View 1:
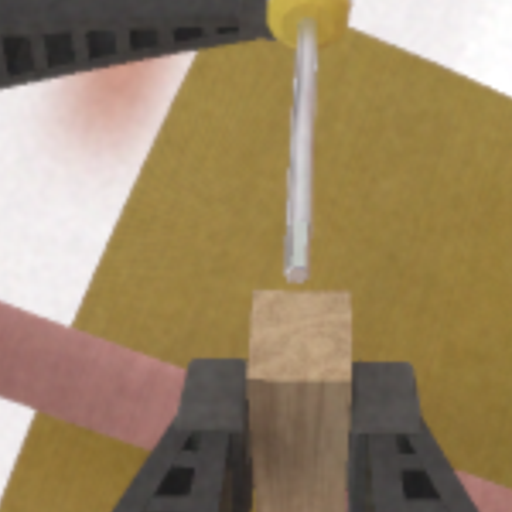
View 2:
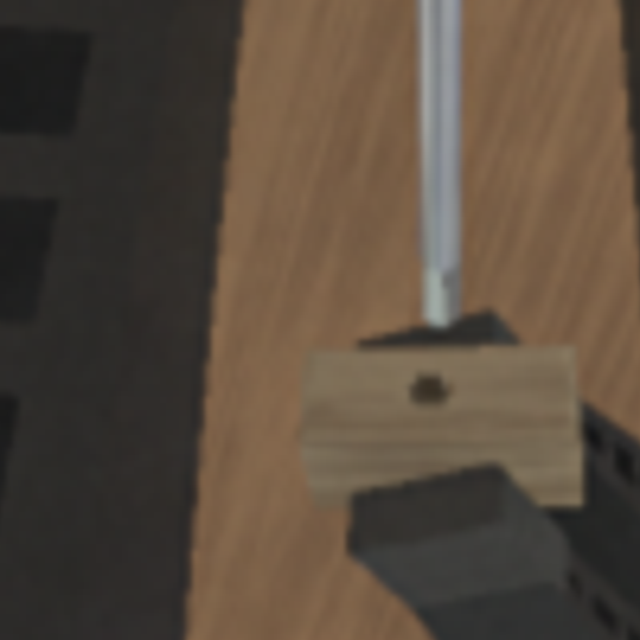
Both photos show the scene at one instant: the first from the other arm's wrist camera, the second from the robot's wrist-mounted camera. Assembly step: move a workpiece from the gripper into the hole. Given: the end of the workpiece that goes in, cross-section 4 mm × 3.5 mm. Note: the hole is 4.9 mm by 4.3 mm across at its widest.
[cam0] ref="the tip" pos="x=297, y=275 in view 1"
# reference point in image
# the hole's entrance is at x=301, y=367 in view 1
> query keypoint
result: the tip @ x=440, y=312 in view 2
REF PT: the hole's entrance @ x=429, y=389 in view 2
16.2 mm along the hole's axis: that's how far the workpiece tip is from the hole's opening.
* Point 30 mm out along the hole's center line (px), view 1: x=305, y=226
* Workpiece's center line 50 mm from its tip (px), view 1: x=305, y=77
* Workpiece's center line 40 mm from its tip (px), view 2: x=439, y=53
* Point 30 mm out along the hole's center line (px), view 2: x=408, y=225
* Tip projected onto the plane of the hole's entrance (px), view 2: x=450, y=395
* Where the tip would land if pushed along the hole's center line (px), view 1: x=294, y=356
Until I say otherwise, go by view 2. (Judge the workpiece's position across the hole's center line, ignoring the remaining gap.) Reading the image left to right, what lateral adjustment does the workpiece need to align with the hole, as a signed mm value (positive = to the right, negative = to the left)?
-2.2 mm
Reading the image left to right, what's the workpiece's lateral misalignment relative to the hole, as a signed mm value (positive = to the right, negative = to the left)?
+2.2 mm
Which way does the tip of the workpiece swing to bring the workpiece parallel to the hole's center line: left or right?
Right
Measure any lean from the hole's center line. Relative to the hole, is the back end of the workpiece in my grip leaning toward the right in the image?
Yes
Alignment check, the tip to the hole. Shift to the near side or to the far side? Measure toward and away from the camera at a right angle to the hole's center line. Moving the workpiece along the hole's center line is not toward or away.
Far side
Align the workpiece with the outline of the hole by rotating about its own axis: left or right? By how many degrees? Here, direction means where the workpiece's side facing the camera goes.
Hard to tell from this view: probably between 7° left and 33° right. A closer look or another angle would help.
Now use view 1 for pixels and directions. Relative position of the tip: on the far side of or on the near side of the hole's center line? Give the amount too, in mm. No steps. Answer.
Near side, 2.3 mm
